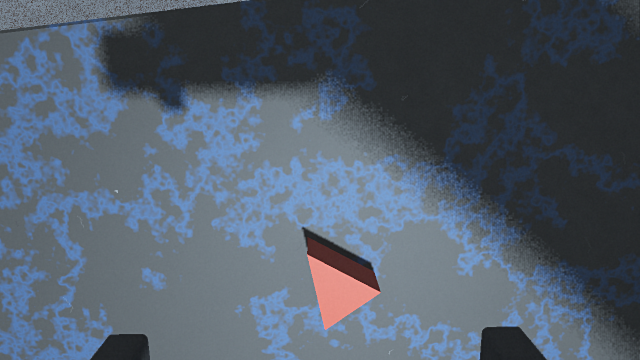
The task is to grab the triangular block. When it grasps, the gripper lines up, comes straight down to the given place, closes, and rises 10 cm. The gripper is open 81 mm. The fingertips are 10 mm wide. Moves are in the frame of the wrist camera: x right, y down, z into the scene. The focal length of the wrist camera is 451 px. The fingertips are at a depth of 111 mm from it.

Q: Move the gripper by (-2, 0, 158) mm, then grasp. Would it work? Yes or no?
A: Yes

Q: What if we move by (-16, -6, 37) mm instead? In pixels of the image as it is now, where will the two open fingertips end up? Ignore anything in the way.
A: (143, 295) and (390, 290)
